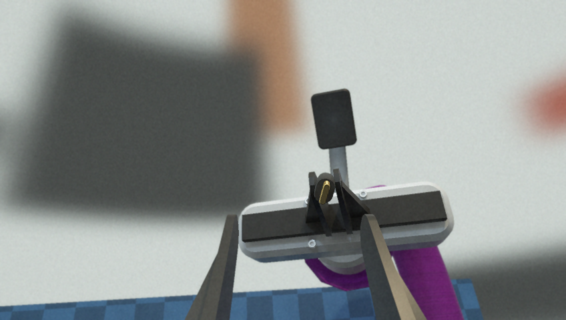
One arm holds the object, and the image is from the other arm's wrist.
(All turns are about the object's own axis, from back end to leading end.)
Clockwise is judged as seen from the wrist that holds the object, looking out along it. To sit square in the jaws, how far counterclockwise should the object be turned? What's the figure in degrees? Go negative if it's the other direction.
-24
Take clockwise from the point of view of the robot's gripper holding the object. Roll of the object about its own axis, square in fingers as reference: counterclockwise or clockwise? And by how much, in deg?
24° counterclockwise
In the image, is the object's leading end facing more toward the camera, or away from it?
toward
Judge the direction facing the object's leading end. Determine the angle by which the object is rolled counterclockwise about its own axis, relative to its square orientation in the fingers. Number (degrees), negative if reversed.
-24
